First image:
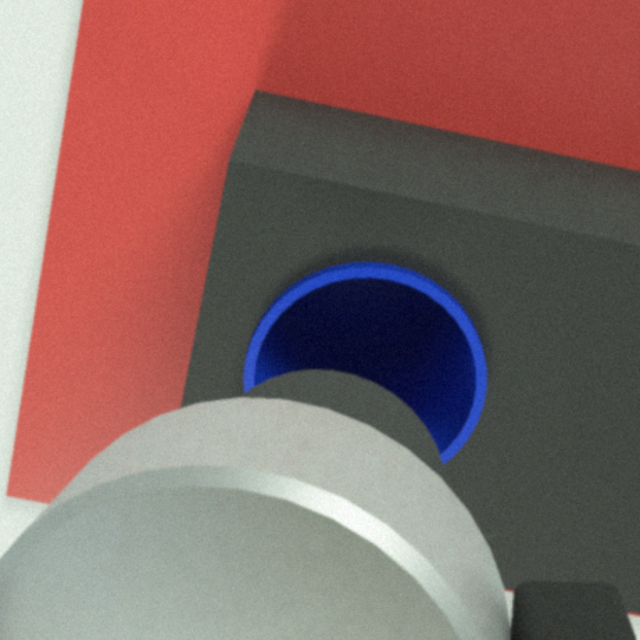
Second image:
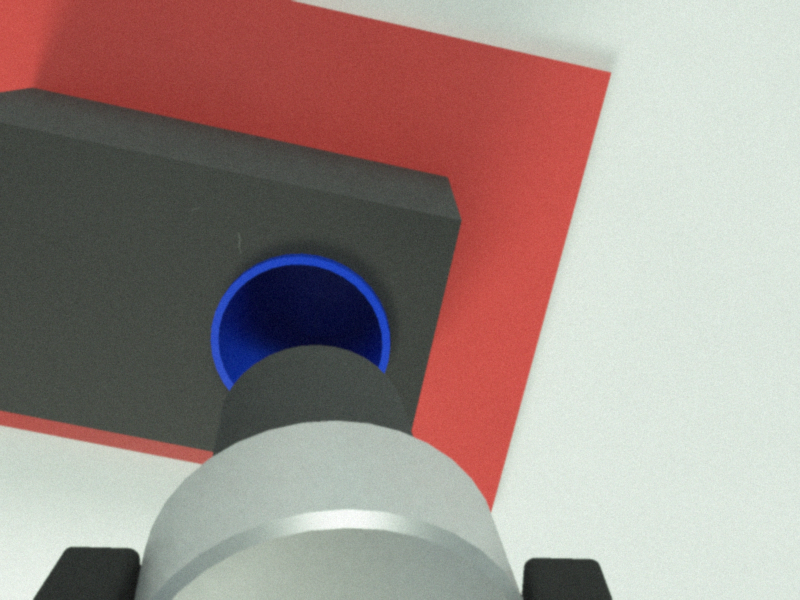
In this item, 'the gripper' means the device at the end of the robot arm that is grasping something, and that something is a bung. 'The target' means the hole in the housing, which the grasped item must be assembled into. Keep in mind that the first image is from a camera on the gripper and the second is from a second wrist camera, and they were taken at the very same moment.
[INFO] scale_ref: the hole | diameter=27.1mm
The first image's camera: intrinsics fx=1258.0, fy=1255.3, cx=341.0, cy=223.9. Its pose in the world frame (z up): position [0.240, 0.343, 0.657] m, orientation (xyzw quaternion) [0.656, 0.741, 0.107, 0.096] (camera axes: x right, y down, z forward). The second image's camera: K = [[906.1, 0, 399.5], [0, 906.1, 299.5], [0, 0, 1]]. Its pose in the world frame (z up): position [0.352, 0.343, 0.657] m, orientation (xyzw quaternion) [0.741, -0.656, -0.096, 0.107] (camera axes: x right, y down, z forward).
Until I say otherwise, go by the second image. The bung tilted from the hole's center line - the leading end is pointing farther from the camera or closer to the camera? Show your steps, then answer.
Leading end at [312, 428]
30 mm back along its center line: [325, 579]
If it were straight, that would be at [285, 551]
The difference has a component of 20.5 px farther from the camera
At about 8.5 px/mm, that's 20.5 / 8.5 = 2.4 mm
Its tail end leans asin(2.4 / 30) = 5° that way, so its leading end points closer to the camera
Answer: closer
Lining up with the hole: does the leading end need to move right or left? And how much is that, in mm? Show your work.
Leading end at [312, 428], hole at [300, 343]
Gap along the axis ≈ 29.9 mm
Pushed straight in, it lands at [329, 352]
Its miss has a component of 30.3 px right
Scale that way ≈ 6.06 px/mm
Offset = 30.3 / 6.06 = 5.0 mm
Answer: 5.0 mm left
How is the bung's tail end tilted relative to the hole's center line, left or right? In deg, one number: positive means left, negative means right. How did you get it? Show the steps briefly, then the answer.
Leading end at [312, 428]
30 mm back along its center line: [325, 579]
If it were straight, that would be at [285, 551]
The difference has a component of 46.9 px right
At about 9.69 px/mm, that's 46.9 / 9.69 = 4.8 mm
Its tail end leans asin(4.8 / 30) = 9° that way, so its leading end points left
Answer: -9
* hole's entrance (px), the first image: [365, 382]
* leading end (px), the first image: [321, 490]
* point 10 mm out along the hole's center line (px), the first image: [366, 417]
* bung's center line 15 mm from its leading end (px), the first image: [296, 554]
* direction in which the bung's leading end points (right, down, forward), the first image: [0.13, -0.16, 0.98]
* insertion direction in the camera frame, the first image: [0.00, -0.28, 0.96]
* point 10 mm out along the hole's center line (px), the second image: [293, 365]
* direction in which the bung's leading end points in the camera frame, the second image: [-0.13, -0.40, 0.91]
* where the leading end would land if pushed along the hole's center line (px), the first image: [326, 371]
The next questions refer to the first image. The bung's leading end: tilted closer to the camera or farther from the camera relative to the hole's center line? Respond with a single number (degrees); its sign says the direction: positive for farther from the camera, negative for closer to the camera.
+7
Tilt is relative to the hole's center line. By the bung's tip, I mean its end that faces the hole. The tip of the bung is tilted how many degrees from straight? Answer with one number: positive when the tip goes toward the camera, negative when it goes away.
-7°
